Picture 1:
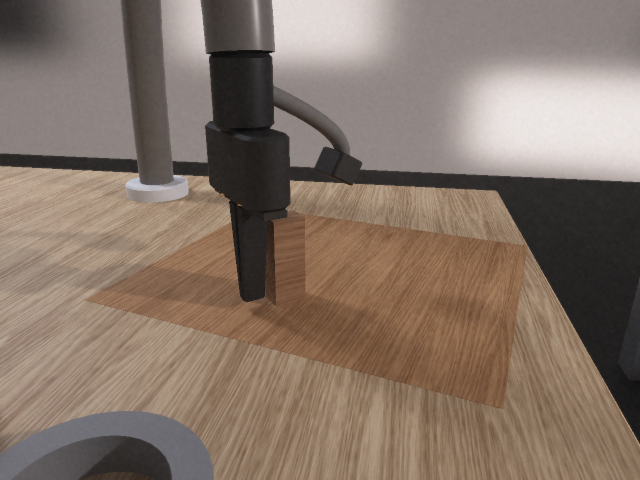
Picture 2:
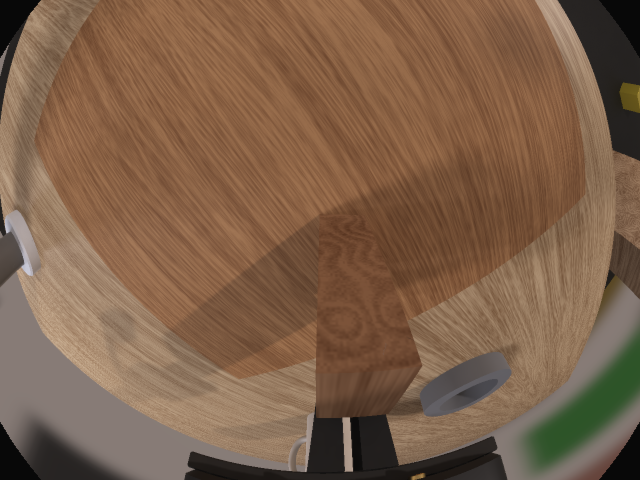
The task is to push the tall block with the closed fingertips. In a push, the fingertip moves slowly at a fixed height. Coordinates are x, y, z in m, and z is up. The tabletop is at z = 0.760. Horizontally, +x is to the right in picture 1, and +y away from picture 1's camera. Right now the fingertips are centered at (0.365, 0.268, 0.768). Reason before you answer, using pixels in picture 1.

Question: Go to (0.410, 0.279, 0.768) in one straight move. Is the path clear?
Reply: Path of the gripper's tip: (252, 297) to (305, 292)
Height above the table: 0.008 m to 0.008 m
After 0.007 m, a finger hits the tall block at (270, 220).
Answer: No.
